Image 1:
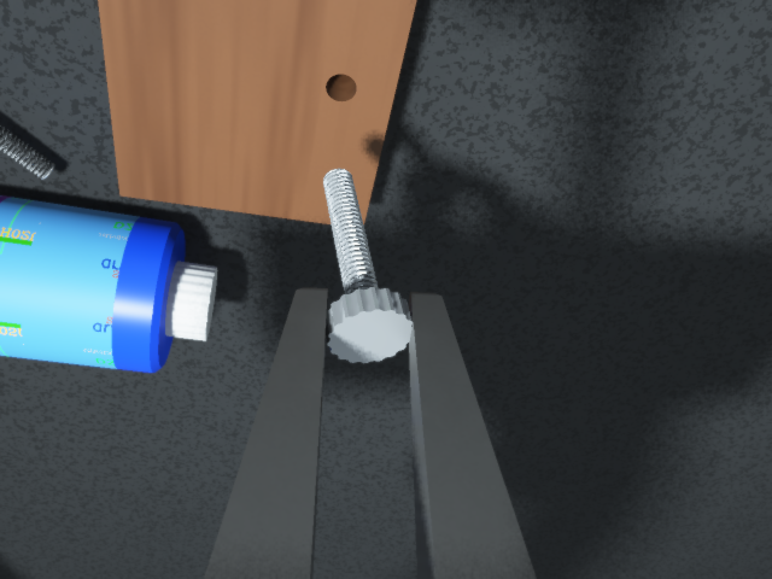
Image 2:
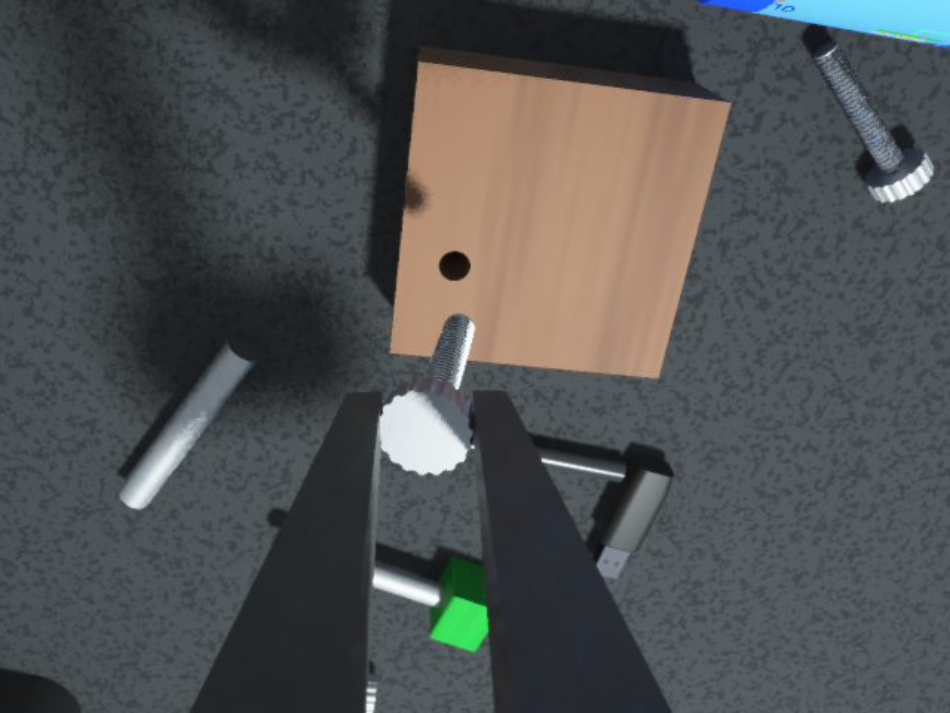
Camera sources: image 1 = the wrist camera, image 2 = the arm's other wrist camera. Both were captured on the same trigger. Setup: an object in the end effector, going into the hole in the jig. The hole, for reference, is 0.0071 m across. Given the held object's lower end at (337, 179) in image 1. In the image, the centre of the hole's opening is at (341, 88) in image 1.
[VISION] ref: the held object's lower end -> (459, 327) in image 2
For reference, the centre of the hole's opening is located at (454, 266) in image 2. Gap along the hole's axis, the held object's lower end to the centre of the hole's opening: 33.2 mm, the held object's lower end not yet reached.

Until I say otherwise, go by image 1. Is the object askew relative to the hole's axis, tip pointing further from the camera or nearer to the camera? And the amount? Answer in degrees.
nearer, 1 degree

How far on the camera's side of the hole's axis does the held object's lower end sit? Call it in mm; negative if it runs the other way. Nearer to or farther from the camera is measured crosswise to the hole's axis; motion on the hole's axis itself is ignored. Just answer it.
0

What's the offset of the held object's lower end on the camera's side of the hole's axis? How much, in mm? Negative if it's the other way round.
0

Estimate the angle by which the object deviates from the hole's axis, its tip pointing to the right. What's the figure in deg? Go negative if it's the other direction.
-10

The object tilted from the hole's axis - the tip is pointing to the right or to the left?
left
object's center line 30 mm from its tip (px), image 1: (361, 292)
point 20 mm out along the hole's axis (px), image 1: (338, 139)
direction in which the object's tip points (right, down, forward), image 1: [-0.18, -0.75, 0.63]
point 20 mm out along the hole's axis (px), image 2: (458, 301)
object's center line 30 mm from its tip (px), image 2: (434, 402)
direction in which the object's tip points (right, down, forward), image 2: [0.12, -0.43, 0.89]
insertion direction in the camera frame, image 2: [-0.05, -0.46, 0.89]
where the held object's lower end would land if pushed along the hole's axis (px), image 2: (453, 264)
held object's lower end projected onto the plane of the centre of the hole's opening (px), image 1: (342, 89)
